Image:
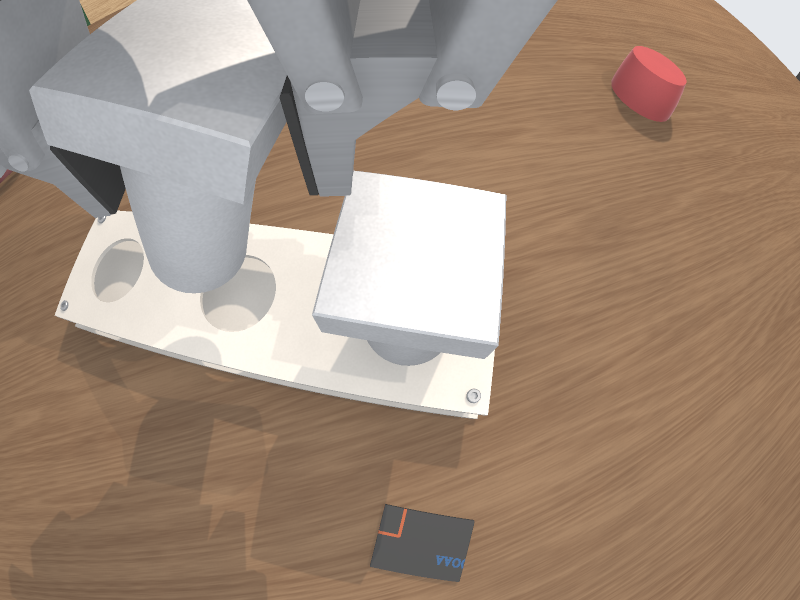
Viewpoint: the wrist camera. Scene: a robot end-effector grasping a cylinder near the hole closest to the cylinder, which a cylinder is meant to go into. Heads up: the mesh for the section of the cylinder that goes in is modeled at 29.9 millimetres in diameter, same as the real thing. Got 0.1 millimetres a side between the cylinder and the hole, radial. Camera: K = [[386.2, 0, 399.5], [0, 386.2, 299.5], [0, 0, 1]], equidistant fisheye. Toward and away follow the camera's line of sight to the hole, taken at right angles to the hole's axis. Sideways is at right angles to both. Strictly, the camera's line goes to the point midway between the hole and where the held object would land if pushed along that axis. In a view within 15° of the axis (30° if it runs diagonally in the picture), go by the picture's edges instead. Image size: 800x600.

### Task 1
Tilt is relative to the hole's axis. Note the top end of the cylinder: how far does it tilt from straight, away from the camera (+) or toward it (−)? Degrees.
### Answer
-15°
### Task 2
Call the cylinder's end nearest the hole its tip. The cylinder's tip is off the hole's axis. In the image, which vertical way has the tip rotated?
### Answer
Down
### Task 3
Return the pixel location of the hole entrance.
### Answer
(236, 291)
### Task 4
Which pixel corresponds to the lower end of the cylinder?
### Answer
(196, 245)
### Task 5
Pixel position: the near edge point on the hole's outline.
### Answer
(261, 319)
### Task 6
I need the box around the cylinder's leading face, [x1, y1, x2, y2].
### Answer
[147, 202, 246, 293]
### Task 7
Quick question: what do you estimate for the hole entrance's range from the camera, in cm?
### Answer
14.3 cm
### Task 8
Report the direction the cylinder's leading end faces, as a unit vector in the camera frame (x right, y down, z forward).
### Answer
[-0.39, 0.38, 0.84]
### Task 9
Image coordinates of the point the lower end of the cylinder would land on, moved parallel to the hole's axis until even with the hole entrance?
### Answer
(236, 291)
